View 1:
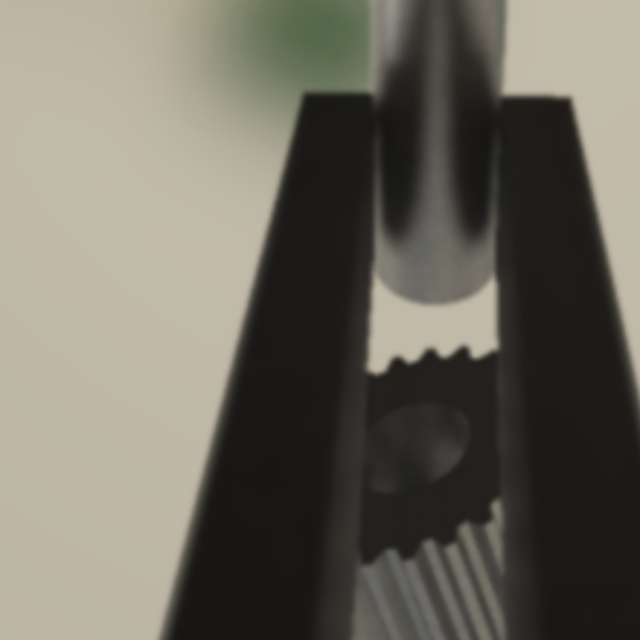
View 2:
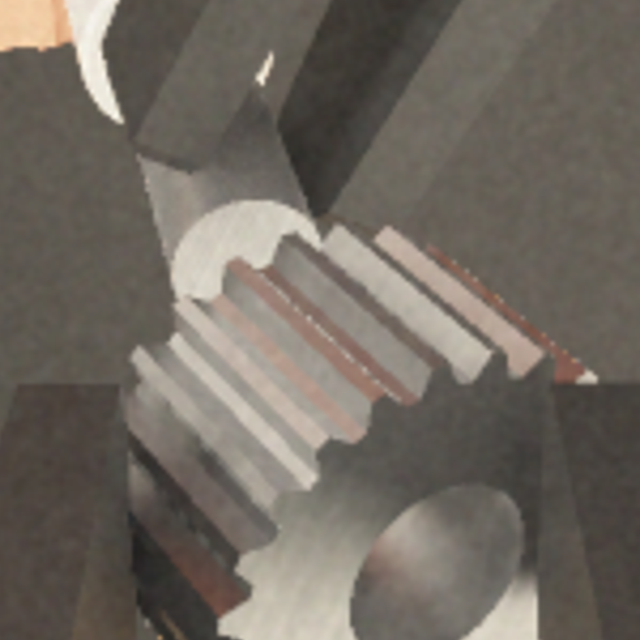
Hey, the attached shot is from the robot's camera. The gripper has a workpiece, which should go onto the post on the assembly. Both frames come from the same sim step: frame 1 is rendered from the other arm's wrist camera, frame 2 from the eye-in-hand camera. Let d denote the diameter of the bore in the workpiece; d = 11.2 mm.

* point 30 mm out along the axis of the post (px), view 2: (339, 545)
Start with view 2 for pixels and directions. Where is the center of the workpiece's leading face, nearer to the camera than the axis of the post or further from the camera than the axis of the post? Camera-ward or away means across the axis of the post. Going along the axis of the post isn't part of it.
nearer
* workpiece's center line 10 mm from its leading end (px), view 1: (442, 528)
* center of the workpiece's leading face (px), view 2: (293, 429)
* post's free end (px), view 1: (434, 259)
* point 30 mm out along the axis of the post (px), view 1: (430, 493)
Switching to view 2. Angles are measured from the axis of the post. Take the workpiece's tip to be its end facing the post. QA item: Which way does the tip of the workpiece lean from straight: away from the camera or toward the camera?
The tip leans 5° toward the camera.
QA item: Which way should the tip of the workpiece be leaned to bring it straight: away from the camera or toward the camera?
The tip should be leaned 5° away from the camera.
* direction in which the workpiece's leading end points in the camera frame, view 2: [-0.52, -0.40, 0.76]
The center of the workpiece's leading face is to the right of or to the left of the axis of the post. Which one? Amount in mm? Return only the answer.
0 mm
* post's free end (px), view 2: (248, 267)
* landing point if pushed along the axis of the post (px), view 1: (411, 271)
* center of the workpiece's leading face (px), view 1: (410, 446)
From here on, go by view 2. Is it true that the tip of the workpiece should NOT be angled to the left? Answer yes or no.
yes
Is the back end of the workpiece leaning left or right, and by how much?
Right, 19°
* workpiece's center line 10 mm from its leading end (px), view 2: (385, 522)
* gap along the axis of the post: 22 mm
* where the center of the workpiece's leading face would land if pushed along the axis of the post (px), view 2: (233, 241)
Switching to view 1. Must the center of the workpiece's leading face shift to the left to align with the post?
no
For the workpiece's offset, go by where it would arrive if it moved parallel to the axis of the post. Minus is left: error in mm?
-2 mm
